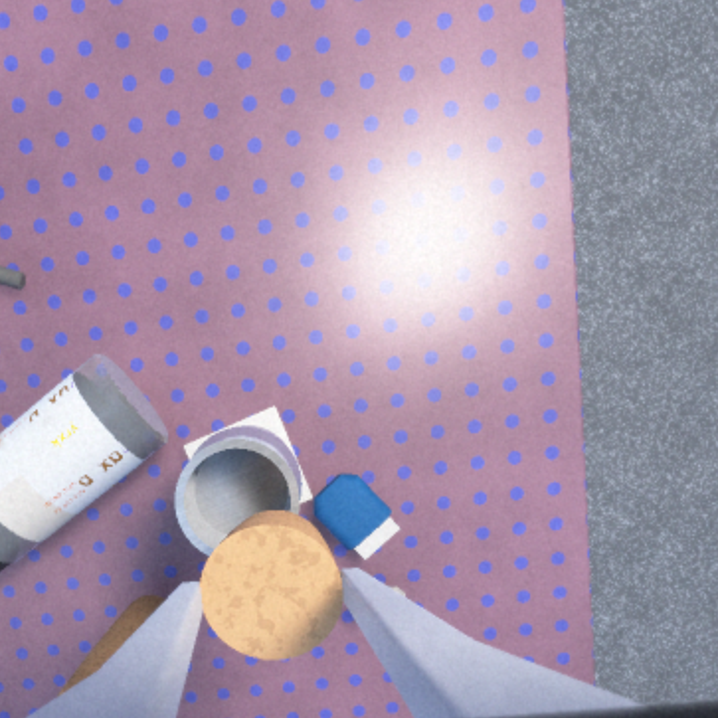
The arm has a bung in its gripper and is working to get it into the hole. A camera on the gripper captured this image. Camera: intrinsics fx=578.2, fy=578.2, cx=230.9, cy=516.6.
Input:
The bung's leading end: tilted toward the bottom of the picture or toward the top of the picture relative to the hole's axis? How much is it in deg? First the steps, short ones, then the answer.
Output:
Leading end at (276, 559)
20 mm back along its center line: (272, 583)
If it were straight, that would be at (277, 578)
The difference has a component of 5.0 px toward the bottom of the picture
At about 3.76 px/mm, that's 5.0 / 3.76 = 1.3 mm
Its back end leans asin(1.3 / 20) = 4° that way, so its leading end points toward the top of the picture
Answer: 4° up

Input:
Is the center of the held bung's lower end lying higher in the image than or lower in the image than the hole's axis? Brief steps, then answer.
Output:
Leading end at (276, 559), hole at (236, 502)
Gap along the axis ≈ 17.1 mm
Pushed straight in, it lands at (275, 547)
Its miss has a component of 44.5 px toward the bottom of the picture
Scale that way ≈ 3.09 px/mm
Offset = 44.5 / 3.09 = 14.4 mm
Answer: Lower

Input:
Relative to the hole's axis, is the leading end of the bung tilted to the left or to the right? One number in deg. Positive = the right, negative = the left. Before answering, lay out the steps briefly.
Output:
Leading end at (276, 559)
20 mm back along its center line: (272, 583)
If it were straight, that would be at (277, 578)
The difference has a component of 4.9 px to the left
At about 3.9 px/mm, that's 4.9 / 3.9 = 1.3 mm
Its back end leans asin(1.3 / 20) = 4° that way, so its leading end points to the right
Answer: 4
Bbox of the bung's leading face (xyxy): [225, 510, 328, 607]
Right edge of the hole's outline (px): (290, 502)
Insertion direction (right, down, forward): [0.06, -0.17, 0.98]
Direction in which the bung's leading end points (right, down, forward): [0.12, -0.23, 0.96]
